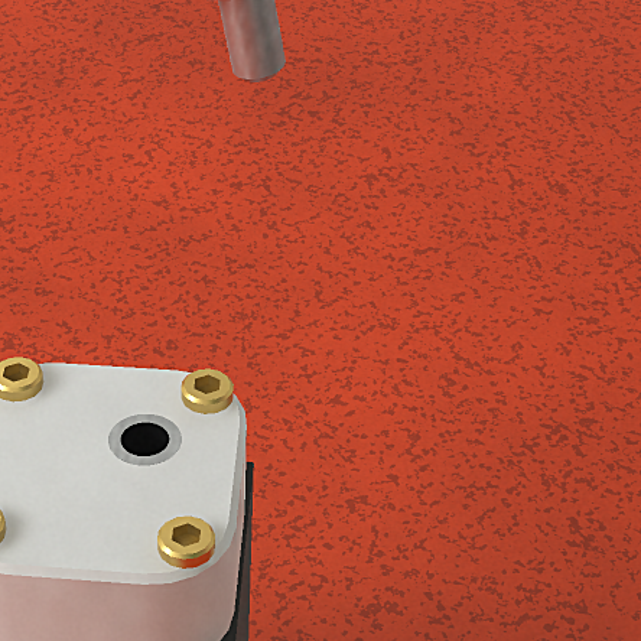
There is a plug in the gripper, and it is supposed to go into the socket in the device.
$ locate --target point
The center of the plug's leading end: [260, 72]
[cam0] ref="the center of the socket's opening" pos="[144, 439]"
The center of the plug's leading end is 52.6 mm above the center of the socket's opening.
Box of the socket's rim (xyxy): [120, 422, 169, 456]
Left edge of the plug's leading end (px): [241, 76]
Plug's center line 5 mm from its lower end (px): [251, 28]
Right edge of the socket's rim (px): [169, 439]
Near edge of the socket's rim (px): [144, 456]
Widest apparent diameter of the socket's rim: 49 px
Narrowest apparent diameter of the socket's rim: 34 px
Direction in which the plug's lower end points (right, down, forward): [0.20, 0.74, 0.64]
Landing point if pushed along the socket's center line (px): [250, 440]
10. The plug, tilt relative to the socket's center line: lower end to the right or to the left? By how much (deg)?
11° right
